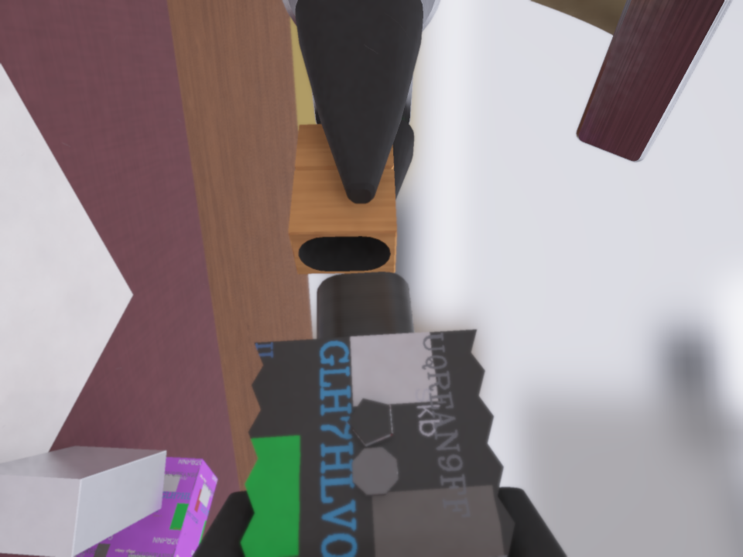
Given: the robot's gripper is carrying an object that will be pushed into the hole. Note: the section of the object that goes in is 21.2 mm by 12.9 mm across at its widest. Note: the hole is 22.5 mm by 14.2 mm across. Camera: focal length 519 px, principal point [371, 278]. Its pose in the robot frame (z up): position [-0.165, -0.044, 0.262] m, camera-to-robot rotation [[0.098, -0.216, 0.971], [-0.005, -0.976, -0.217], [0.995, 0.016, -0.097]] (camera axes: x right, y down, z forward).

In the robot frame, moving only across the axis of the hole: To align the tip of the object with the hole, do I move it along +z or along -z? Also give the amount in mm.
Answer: -z, 4.5 mm

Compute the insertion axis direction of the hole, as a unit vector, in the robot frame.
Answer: [0.72, 0.69, -0.08]

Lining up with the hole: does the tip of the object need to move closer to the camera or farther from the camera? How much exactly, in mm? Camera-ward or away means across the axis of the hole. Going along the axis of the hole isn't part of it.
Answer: Farther, 2.0 mm

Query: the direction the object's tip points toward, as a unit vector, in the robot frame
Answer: [0.70, 0.70, -0.13]

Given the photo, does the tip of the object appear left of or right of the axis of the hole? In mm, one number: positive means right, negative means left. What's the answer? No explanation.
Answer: +4.4

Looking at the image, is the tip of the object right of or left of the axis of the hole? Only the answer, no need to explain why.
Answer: Right

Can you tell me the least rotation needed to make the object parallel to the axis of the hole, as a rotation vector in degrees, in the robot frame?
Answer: [2, -2, -1]

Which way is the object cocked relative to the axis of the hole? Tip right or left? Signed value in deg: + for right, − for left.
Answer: -3

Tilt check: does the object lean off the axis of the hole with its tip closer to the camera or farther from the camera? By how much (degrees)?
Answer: Closer, 1°

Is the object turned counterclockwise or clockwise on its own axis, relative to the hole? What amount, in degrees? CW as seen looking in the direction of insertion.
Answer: 0°

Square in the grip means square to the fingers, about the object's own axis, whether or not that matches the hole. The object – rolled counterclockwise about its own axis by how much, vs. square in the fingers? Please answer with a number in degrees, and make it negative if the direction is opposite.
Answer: 0

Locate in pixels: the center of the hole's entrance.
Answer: [344, 254]

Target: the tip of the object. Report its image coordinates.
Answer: [362, 287]

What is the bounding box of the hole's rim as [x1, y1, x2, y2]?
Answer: [298, 236, 390, 271]

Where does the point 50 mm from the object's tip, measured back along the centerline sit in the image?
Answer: [377, 526]

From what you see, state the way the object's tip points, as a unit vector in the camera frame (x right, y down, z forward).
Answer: [-0.06, -0.84, 0.54]

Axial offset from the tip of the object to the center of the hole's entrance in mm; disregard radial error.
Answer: 10.8 mm

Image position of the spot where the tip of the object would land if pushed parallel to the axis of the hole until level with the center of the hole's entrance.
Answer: [362, 249]
